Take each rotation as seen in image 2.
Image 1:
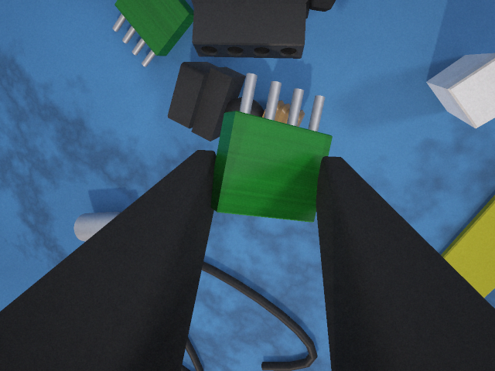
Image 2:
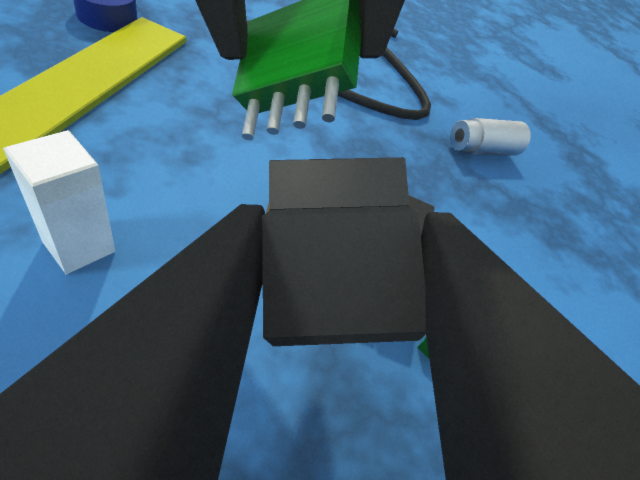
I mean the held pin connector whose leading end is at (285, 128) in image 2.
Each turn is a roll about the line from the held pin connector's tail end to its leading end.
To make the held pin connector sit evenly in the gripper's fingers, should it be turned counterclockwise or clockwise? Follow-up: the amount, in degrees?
28° clockwise
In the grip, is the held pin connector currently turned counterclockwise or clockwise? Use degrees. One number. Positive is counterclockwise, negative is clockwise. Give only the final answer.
+28
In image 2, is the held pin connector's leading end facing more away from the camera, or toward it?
Toward
